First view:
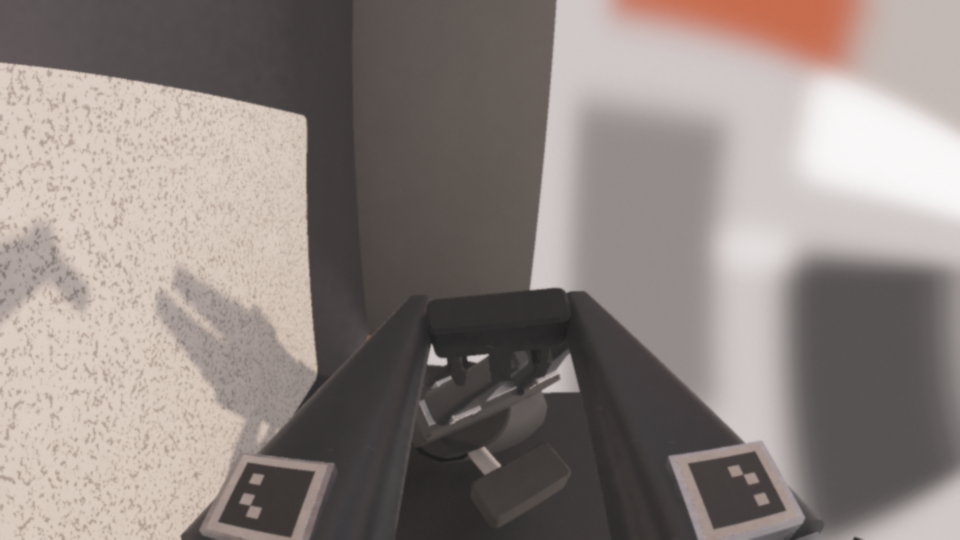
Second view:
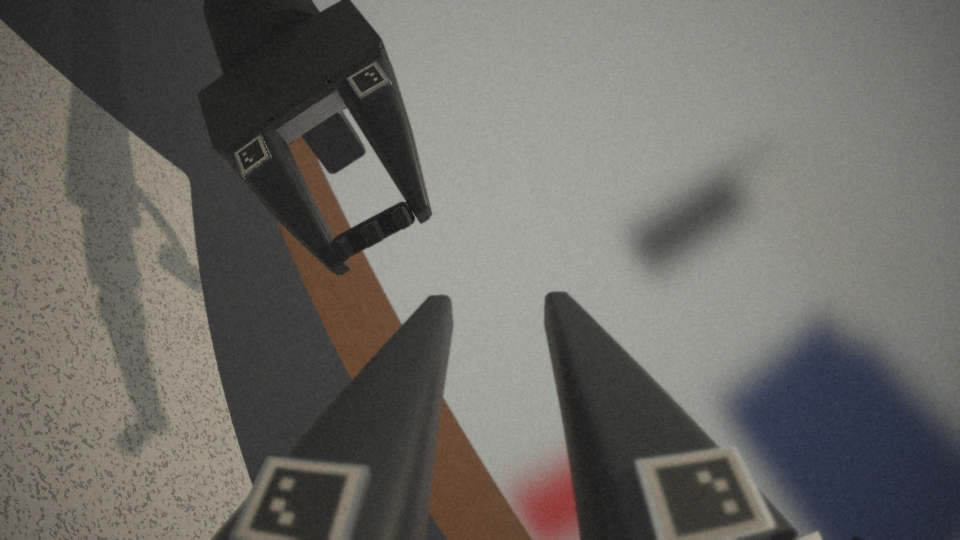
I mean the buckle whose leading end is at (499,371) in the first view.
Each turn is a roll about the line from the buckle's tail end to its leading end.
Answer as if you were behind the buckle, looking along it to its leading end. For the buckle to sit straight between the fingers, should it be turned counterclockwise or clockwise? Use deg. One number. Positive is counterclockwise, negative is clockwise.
-5

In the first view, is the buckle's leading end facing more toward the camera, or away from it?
away

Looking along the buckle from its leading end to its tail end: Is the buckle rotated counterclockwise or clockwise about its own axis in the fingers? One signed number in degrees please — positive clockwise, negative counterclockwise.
5

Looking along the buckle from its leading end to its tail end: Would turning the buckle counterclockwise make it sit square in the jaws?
yes
